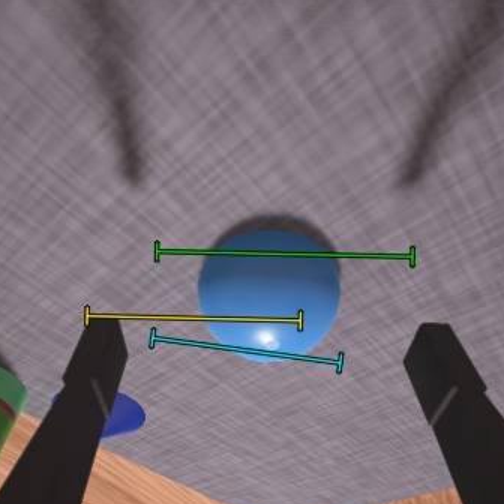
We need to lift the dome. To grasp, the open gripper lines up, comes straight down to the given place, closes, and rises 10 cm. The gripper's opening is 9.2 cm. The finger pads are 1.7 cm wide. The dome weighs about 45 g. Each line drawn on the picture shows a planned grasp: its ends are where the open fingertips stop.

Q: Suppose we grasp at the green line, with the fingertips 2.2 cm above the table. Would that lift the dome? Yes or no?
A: No
